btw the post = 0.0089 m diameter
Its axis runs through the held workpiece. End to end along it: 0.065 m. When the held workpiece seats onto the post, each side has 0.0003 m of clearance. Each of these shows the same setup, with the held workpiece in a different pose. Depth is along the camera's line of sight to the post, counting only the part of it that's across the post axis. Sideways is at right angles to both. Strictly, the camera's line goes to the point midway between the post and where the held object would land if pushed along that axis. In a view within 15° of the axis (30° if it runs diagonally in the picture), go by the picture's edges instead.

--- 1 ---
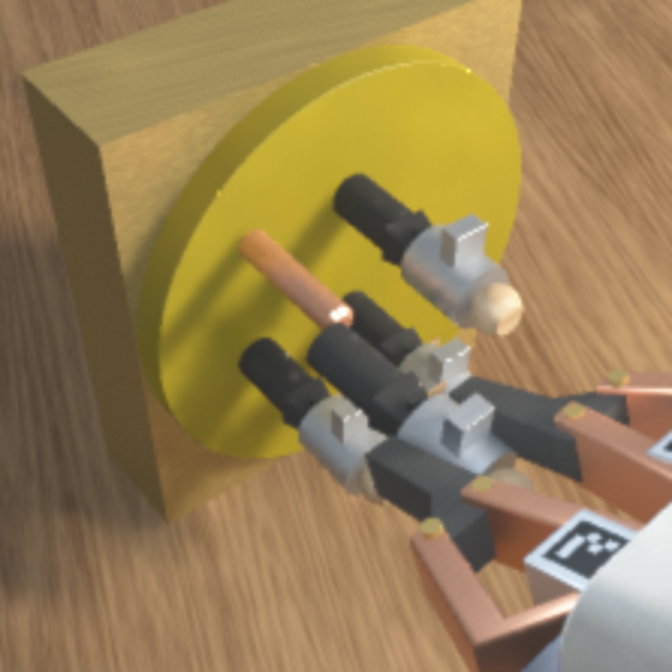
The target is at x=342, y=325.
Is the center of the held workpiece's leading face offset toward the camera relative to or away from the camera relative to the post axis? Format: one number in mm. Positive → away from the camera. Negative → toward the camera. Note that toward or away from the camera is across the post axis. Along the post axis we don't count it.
-4.0
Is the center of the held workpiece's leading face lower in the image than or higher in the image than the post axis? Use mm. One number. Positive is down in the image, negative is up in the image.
6.2
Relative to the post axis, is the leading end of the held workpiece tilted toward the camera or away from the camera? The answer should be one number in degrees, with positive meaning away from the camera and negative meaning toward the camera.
-6
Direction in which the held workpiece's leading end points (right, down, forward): [-0.69, -0.60, 0.40]

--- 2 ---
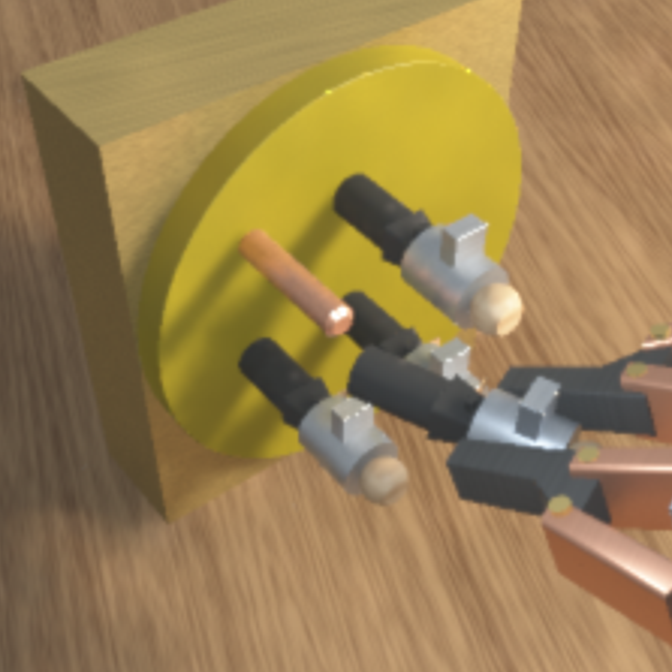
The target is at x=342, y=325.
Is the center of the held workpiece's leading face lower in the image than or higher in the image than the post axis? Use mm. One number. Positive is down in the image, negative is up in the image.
5.4
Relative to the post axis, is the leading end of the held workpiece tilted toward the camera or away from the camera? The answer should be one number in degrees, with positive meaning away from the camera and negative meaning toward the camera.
-13
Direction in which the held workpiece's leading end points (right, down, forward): [-0.87, -0.40, 0.29]

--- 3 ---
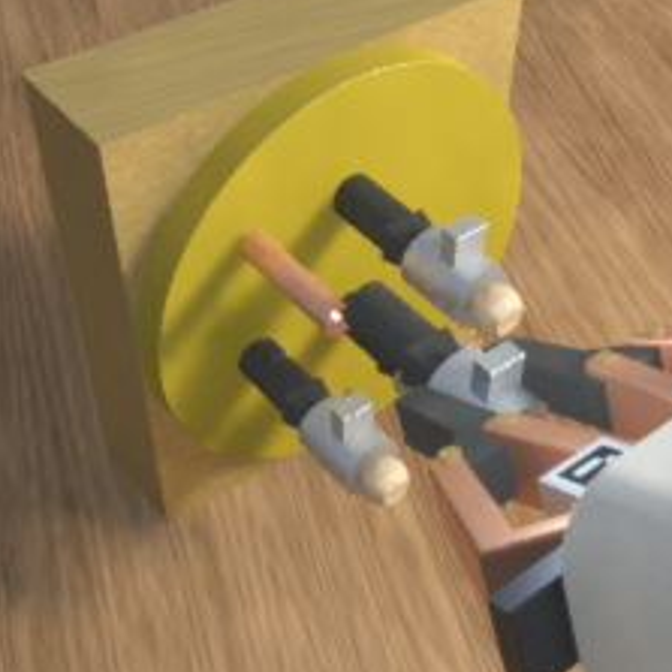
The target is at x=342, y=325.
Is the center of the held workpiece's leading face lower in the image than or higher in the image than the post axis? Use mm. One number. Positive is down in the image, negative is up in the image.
-7.6
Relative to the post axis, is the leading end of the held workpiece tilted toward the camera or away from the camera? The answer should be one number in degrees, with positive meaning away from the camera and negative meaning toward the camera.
0
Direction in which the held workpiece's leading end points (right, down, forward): [-0.64, -0.59, 0.50]

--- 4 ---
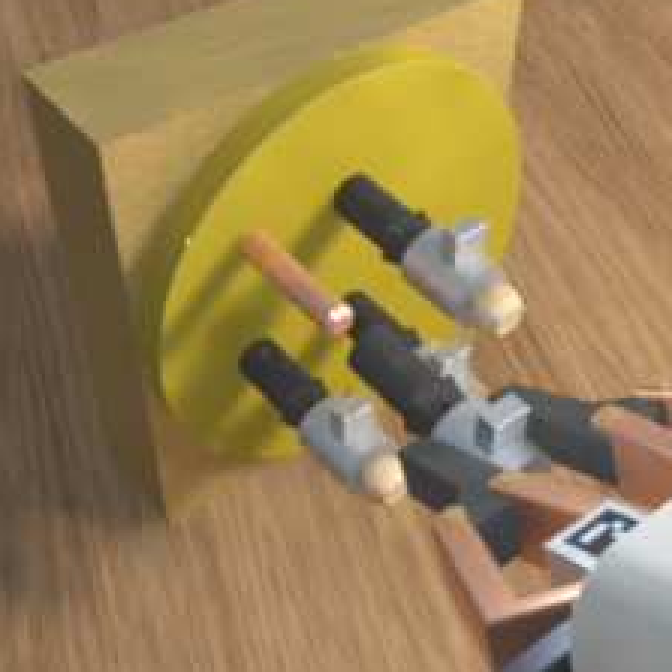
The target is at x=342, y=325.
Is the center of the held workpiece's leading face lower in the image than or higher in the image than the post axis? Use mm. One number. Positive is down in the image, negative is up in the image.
0.0
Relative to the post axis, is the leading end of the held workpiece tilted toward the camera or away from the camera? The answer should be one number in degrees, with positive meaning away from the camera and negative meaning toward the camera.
0
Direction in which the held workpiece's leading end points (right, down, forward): [-0.63, -0.60, 0.49]

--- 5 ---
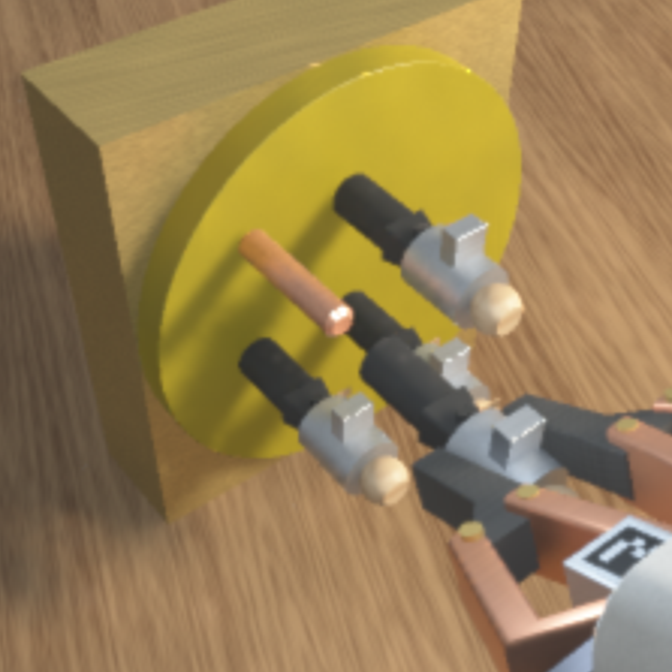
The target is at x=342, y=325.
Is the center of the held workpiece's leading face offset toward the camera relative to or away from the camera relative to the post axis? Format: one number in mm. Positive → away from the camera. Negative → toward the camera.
0.0
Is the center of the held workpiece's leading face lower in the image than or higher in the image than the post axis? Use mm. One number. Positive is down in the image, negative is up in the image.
0.0
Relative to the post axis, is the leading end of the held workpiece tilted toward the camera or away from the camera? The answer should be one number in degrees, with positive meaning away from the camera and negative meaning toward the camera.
0
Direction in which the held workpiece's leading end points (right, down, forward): [-0.63, -0.60, 0.50]

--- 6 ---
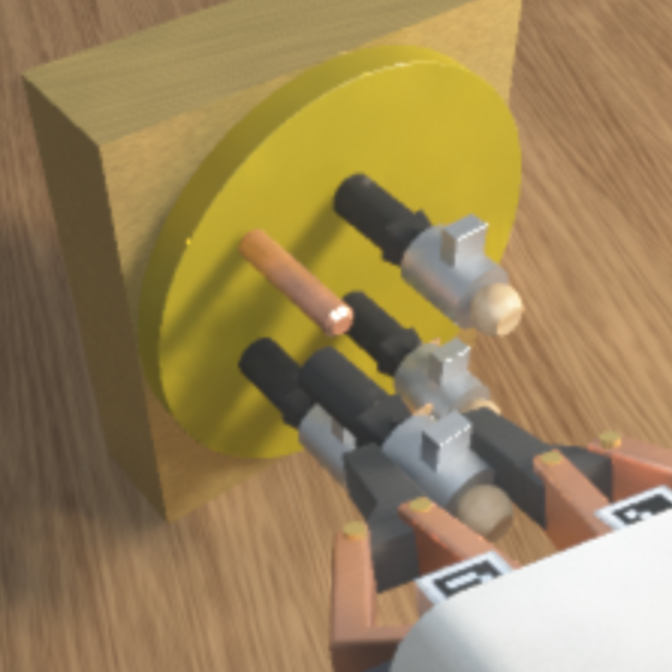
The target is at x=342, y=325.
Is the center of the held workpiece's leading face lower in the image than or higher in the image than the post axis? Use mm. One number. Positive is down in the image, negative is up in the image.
12.2
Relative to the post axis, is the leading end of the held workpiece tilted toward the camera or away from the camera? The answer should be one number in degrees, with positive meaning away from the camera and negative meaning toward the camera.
-1
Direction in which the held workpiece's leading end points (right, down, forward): [-0.66, -0.58, 0.48]

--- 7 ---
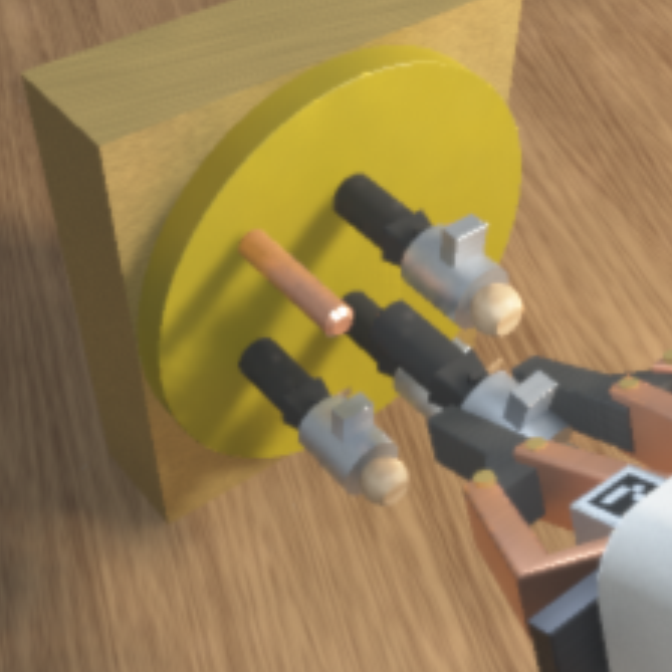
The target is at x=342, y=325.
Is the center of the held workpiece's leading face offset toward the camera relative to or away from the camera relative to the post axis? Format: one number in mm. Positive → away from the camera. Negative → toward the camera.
10.0
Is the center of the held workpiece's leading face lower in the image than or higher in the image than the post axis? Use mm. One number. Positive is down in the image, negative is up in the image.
-8.2
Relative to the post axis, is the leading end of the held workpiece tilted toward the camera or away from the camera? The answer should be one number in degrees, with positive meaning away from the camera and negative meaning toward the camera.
-9
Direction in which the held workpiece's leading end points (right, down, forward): [-0.69, -0.62, 0.36]

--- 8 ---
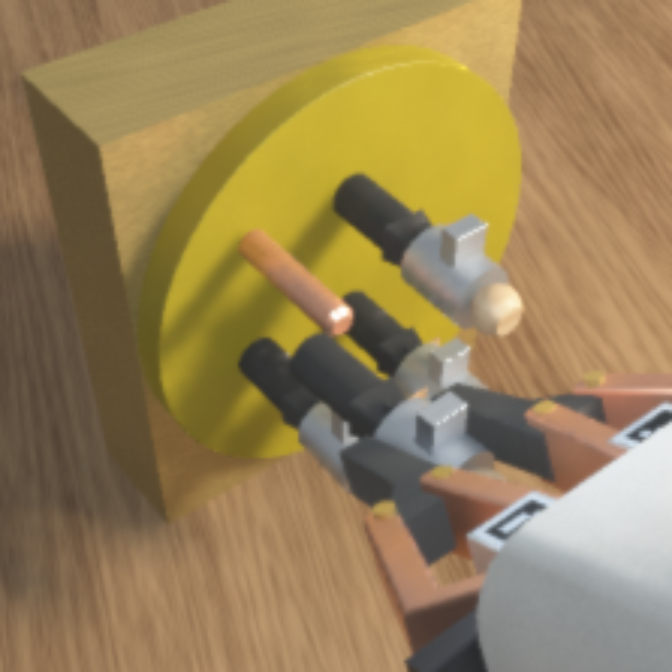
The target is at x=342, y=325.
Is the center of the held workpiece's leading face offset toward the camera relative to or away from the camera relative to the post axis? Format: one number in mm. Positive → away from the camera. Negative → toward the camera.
-2.1
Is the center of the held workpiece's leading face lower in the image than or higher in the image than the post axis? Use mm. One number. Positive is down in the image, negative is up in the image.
11.0
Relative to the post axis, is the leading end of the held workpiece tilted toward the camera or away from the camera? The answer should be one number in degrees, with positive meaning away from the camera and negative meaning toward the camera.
-1
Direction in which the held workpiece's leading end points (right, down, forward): [-0.67, -0.56, 0.49]
